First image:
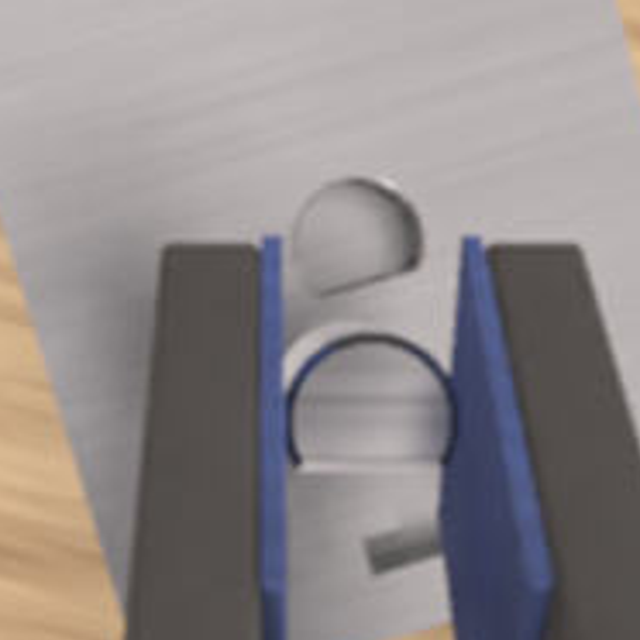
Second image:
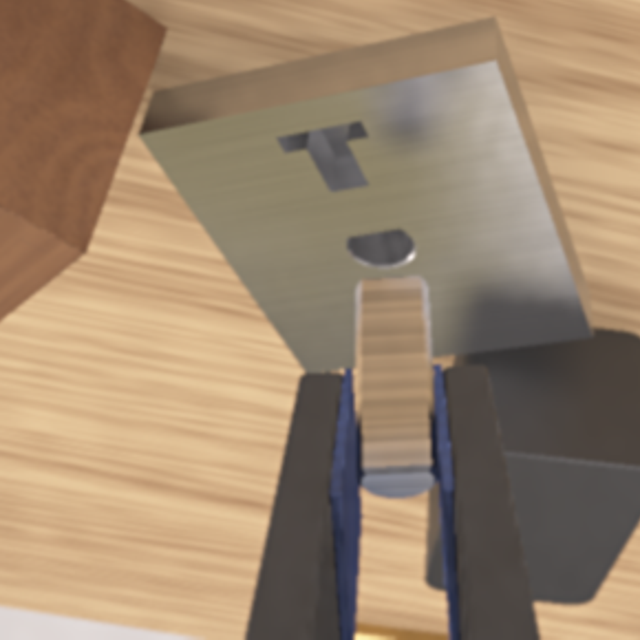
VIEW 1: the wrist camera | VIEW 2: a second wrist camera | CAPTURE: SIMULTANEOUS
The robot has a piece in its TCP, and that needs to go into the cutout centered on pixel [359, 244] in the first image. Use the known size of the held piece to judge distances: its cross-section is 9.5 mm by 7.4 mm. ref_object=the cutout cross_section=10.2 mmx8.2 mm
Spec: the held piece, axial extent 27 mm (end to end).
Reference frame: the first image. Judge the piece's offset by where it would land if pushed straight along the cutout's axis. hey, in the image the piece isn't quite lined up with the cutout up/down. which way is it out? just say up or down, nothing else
down
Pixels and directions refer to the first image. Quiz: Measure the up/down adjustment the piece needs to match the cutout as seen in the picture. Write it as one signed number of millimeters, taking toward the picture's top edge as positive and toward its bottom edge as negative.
+10.4 mm
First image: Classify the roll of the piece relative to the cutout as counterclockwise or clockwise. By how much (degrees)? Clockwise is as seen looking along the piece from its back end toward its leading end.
Clockwise, 16 deg
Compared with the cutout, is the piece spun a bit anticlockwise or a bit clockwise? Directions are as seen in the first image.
clockwise
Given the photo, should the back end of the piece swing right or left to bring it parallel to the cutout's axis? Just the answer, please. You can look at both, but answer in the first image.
Right
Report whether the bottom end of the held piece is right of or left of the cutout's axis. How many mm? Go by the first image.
Left, 3.3 mm
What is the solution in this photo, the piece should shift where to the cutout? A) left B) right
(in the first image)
B
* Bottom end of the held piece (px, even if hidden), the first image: (345, 389)
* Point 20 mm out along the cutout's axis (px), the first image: (406, 236)
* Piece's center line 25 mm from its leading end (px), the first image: (368, 418)
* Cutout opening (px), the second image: (380, 246)
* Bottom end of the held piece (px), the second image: (392, 286)
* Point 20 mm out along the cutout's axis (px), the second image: (369, 360)
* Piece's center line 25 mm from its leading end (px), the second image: (397, 462)
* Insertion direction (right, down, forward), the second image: [0.07, -0.69, 0.72]
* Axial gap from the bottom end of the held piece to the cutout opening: 15.2 mm
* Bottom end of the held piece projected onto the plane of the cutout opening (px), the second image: (399, 201)
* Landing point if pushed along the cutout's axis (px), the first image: (317, 377)
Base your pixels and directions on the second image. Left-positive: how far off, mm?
-2.1 mm
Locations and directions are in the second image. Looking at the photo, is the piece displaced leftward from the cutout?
No
